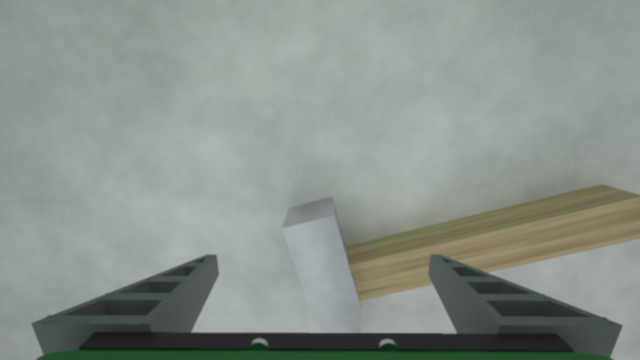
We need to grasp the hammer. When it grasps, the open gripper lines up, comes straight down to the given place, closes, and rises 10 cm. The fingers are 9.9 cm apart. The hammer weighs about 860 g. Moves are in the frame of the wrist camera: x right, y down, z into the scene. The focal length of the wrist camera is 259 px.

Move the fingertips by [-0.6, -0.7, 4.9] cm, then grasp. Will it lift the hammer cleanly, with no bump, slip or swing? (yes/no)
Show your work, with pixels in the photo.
Open fingertips: [238, 229] and [388, 229]
Their height above the table: 1.4 cm
Way in: clear.
The fingers overlap it by 1.7 cm from their tips.
Width at the pads: 3.7 cm
Once gripped, the pads press on it about 15° from head-on.
Weight: about 860 g
Center of mass: [342, 272], 3.8 cm horizontally from the middle of where it's gripped
That's more twist than the pads can resist.
Answer: no

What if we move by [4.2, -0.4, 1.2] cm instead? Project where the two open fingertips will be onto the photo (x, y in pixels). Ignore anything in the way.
[309, 249] and [502, 249]

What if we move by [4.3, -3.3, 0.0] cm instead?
[309, 195] and [522, 194]
